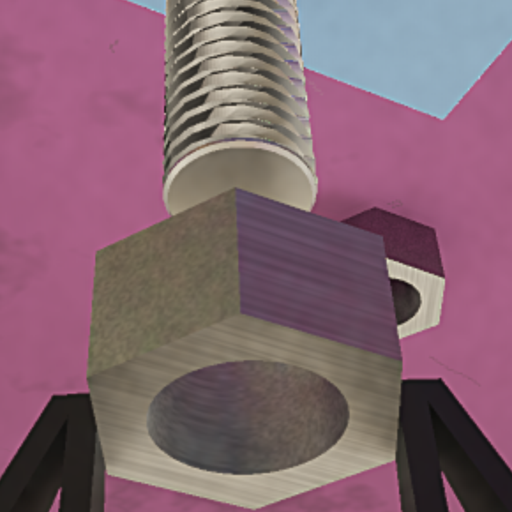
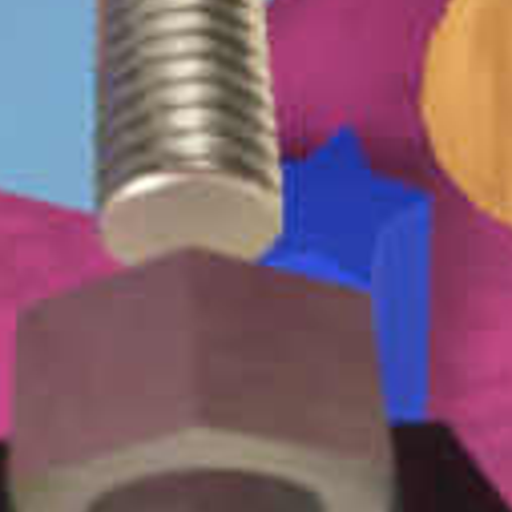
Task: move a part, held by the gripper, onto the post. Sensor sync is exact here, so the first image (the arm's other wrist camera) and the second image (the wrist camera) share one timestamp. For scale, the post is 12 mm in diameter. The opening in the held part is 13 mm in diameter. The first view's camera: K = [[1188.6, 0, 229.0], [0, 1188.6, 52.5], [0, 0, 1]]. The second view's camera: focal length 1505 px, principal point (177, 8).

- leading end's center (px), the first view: (242, 292)
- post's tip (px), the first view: (240, 198)
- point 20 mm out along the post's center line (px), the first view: (250, 436)
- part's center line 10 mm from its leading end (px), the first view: (247, 417)
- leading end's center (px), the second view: (196, 345)
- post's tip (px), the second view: (189, 231)
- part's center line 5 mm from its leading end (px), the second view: (199, 427)
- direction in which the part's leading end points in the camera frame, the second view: [-0.03, -0.75, 0.66]
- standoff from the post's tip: 8.2 mm
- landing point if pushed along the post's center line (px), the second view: (191, 224)
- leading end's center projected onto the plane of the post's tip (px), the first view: (238, 205)
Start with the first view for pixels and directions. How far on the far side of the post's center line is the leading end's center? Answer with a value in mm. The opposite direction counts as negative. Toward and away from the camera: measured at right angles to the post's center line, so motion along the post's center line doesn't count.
+0.8
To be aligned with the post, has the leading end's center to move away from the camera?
no
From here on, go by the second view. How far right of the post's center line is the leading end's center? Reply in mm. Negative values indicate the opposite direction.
+0.1
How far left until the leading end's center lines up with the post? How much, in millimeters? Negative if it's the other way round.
+0.1
